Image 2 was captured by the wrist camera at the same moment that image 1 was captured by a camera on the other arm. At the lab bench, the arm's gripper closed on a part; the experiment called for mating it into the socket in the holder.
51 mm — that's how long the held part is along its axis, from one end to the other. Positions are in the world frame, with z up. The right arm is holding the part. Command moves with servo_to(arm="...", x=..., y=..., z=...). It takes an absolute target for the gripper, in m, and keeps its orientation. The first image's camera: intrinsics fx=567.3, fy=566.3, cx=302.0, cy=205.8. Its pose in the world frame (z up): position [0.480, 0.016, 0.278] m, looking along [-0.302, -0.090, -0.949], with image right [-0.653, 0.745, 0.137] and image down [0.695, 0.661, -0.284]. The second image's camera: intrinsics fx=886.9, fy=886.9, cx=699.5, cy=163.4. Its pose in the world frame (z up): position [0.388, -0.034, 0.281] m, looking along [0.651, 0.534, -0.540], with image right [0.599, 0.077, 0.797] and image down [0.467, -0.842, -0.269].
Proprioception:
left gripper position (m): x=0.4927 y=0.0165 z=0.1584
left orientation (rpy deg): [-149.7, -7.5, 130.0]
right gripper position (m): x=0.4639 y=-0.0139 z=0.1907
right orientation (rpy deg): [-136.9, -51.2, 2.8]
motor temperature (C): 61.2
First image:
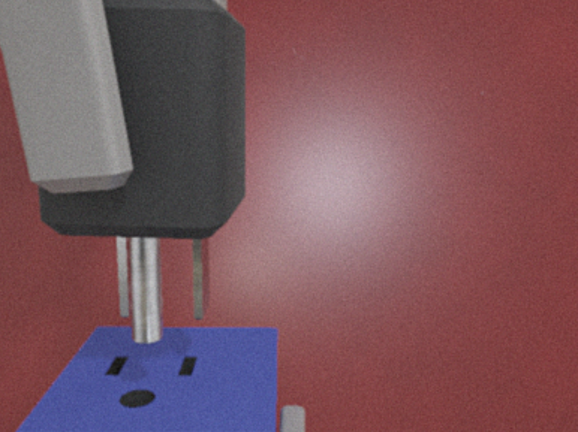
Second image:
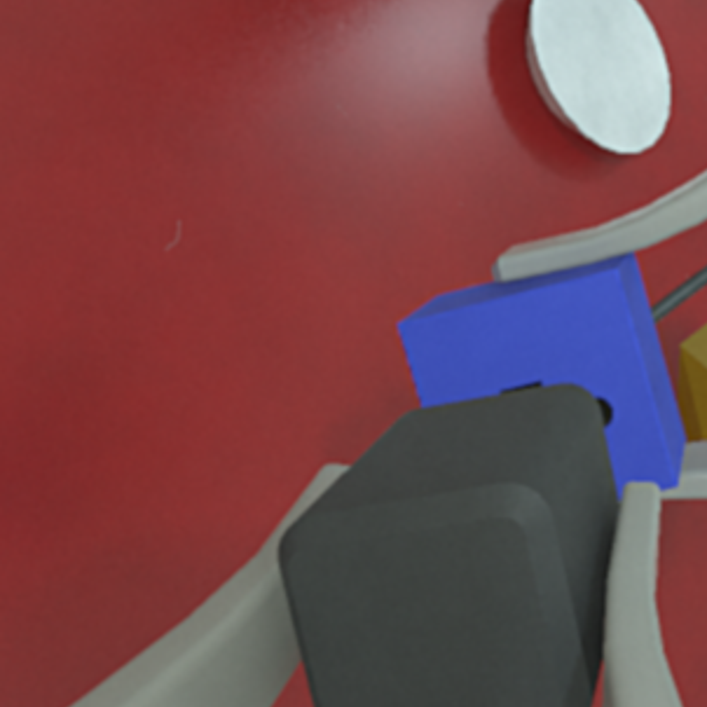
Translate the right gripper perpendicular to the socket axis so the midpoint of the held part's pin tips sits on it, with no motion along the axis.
servo_to(arm="right", x=0.4655, y=-0.0157, z=0.1904)
